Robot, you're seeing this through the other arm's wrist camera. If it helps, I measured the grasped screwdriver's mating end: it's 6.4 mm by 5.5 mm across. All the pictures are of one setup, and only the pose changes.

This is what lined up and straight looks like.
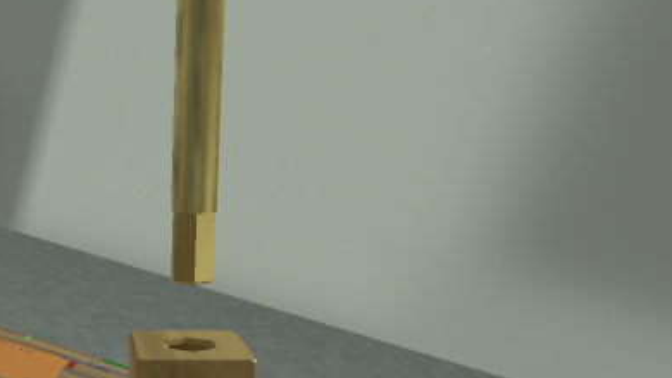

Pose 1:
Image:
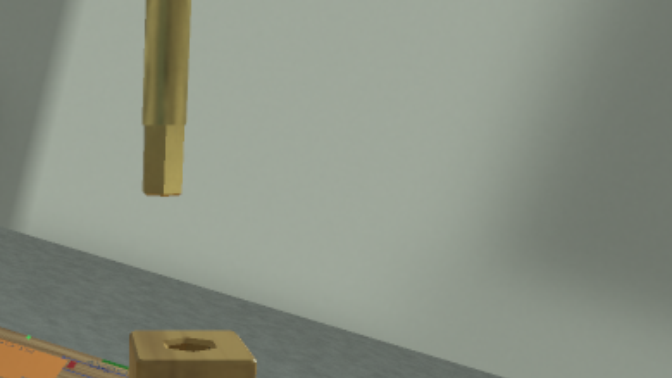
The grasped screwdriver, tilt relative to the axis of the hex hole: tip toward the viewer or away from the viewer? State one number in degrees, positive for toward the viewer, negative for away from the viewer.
0
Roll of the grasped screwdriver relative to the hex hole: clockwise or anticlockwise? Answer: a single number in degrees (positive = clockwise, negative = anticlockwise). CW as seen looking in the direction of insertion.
0
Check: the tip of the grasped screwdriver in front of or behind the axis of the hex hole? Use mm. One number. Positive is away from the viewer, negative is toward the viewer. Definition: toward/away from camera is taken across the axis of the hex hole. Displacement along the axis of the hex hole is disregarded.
6.2
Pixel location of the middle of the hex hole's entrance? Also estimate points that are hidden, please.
(189, 344)

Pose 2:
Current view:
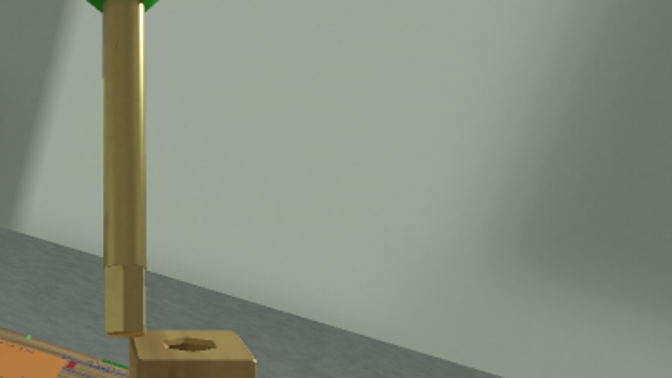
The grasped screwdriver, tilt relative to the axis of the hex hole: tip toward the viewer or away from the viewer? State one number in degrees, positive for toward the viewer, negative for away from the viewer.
20
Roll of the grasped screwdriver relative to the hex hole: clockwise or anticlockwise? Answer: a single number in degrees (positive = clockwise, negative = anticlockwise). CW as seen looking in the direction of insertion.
10
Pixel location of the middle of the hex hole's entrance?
(189, 344)

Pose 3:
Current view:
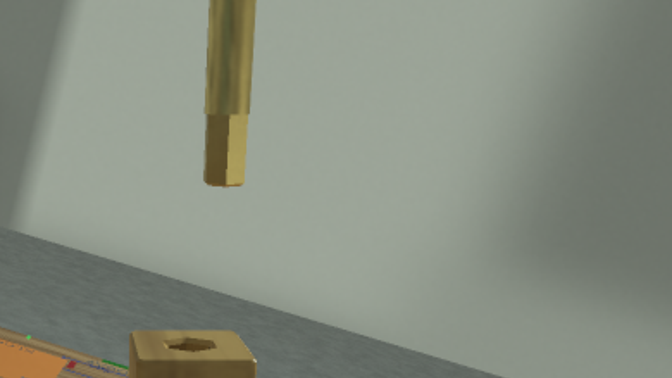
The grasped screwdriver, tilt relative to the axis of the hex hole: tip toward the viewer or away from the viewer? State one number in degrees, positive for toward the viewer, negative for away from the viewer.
-3
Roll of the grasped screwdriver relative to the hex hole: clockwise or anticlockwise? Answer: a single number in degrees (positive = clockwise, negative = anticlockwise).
2
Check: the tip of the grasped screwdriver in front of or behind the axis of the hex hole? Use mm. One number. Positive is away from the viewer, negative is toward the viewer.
5.8
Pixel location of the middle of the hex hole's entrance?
(189, 344)

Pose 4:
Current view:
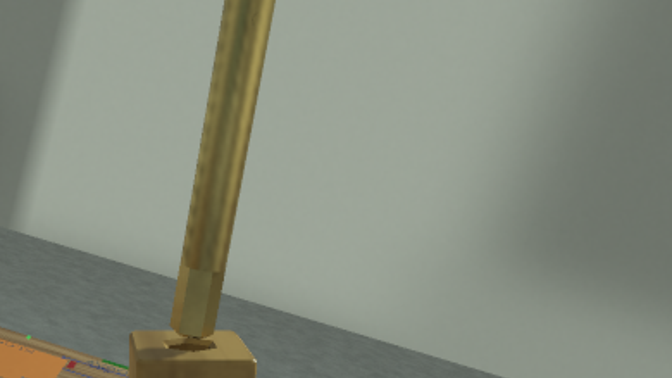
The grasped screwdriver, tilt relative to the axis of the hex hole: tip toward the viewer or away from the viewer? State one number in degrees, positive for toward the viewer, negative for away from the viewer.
-5
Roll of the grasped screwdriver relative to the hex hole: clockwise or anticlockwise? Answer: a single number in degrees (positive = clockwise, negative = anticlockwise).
-18
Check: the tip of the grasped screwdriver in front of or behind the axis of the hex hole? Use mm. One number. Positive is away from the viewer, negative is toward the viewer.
-1.4
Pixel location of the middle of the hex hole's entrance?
(189, 344)

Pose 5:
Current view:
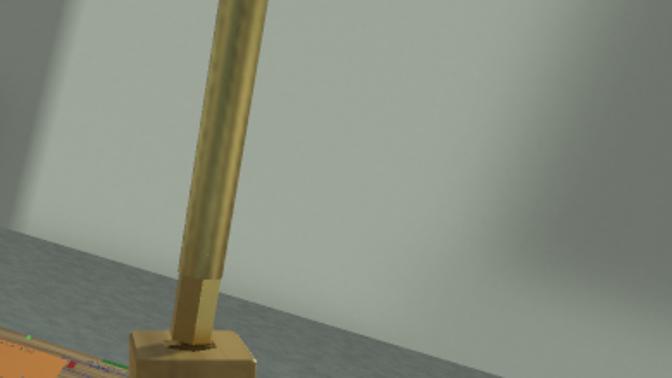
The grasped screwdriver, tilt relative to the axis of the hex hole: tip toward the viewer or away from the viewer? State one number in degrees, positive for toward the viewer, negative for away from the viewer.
-2
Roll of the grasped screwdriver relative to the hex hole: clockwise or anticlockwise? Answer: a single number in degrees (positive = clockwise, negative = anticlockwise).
0
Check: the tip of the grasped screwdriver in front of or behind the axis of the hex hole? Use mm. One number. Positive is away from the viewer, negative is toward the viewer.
0.1
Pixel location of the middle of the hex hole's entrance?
(189, 344)

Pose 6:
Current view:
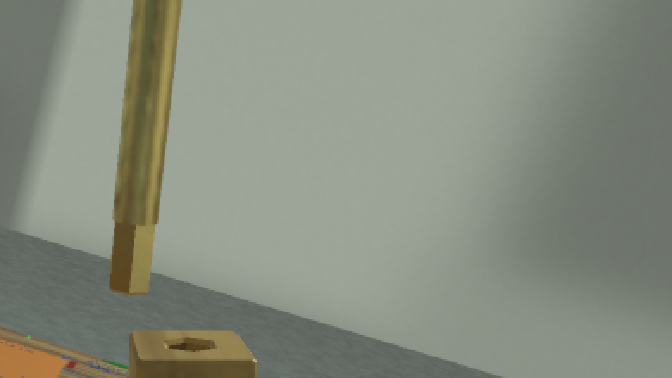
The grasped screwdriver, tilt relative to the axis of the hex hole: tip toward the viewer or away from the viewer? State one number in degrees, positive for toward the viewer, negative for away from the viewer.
-4
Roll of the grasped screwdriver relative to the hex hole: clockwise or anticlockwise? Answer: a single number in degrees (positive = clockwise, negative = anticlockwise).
1
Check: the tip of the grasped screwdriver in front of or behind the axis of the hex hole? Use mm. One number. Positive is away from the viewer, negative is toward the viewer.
-1.2
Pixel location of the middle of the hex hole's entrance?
(189, 344)
